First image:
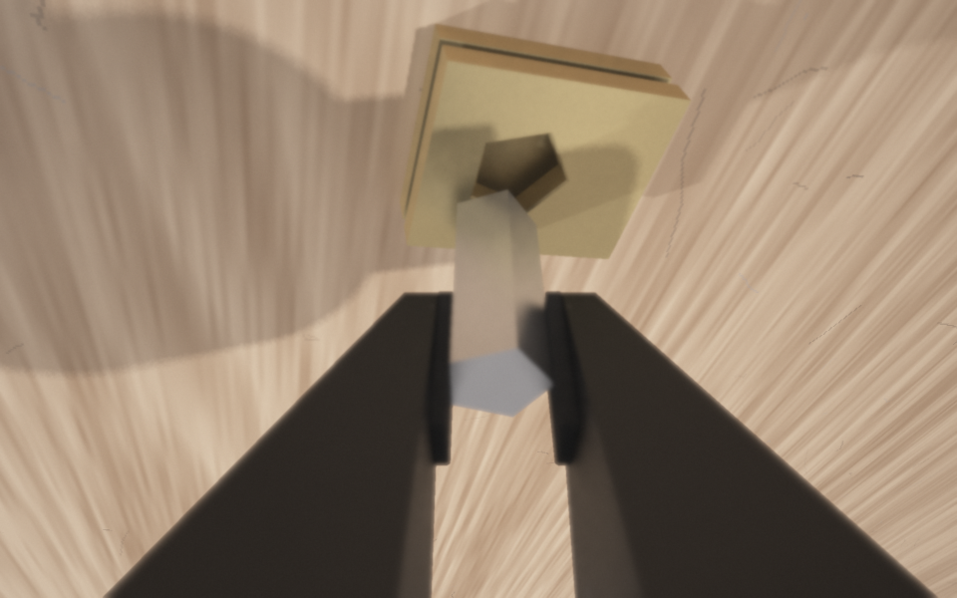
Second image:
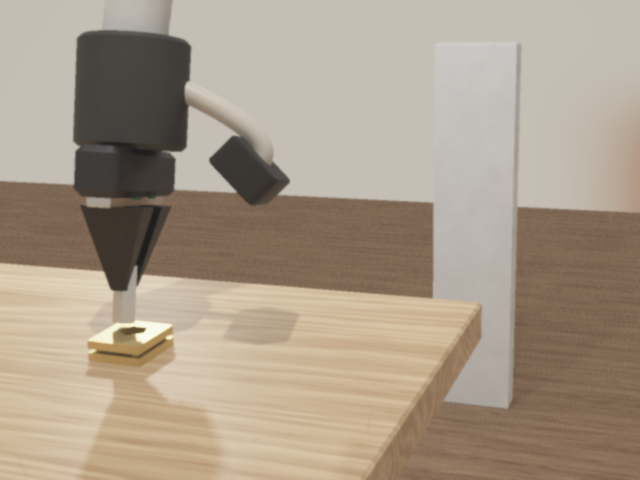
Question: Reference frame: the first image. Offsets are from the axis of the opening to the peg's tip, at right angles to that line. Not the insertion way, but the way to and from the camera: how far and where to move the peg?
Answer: 5.6 mm closer to the camera
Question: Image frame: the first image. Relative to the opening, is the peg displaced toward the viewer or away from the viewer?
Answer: Away from the viewer
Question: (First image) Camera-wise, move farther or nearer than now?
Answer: Nearer
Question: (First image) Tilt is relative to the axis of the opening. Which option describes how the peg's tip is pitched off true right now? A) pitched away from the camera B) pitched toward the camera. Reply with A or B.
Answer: A
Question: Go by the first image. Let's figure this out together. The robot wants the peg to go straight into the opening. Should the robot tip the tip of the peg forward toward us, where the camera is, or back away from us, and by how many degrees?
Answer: Forward toward us, 6 degrees.
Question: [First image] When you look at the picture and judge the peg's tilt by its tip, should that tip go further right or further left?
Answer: The tip should go further left.
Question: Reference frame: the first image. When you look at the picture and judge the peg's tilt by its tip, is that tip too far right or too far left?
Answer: The tip is too far right.
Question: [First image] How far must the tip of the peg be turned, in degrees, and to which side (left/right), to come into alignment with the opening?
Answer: 9 degrees, left
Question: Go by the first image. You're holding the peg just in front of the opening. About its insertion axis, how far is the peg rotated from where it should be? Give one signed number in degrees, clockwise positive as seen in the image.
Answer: -14°
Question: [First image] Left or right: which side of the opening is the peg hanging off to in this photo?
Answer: left
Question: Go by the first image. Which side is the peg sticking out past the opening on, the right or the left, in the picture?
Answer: left
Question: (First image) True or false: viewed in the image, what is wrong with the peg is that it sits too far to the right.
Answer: False
